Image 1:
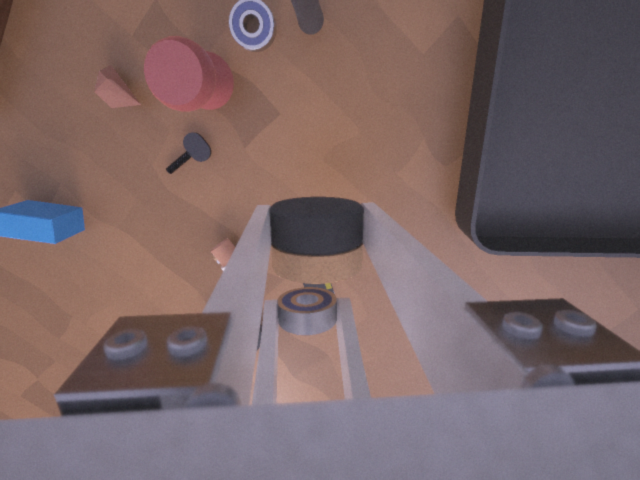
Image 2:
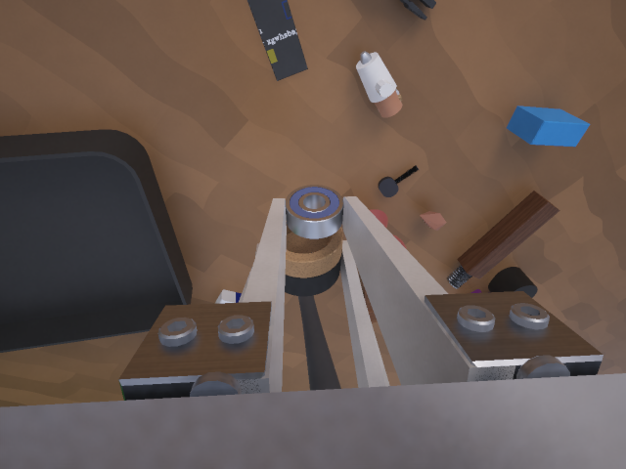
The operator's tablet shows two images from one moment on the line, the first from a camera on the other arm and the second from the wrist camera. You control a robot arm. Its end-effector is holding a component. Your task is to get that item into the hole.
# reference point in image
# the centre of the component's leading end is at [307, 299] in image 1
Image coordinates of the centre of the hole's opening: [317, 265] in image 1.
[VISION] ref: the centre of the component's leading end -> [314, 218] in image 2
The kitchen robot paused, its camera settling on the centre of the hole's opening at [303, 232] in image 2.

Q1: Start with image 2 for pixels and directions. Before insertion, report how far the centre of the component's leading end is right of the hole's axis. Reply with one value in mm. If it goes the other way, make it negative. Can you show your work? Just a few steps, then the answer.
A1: Leading end at [314, 218], hole at [303, 232]
Gap along the axis ≈ 12.8 mm
Pushed straight in, it lands at [314, 239]
Its miss has a component of 10.4 px right
Scale that way ≈ 2.14 px/mm
Offset = 10.4 / 2.14 = 4.9 mm
So: +4.9

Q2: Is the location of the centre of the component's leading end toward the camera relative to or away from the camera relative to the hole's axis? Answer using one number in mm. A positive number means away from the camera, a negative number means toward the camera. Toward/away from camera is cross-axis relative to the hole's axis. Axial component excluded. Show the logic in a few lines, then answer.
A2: Image 2: leading end at [314, 218], hole at [303, 232]
Image 1: leading end at [307, 299], hole at [317, 265]
Let g be the gap along the axis, d the offset away from image 2's camera, and s the offset to the right in image 2
s ≈ 4.9 mm
In image 2 it looks 6.0 mm out along the axis: 0.73 g + 0.68 d - 0.01 s = 6.0
In image 1 it looks 13.8 mm out along the axis: 0.93 g - 0.36 d + 0.04 s = 13.8
Solving: g = 12.8 mm, d = -4.8 mm
So: -4.8
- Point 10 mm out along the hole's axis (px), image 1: [317, 287]
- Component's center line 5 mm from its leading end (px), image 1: [307, 310]
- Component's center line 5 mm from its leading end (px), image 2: [314, 210]
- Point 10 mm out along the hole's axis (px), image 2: [303, 216]
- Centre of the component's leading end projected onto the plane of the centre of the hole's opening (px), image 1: [306, 270]
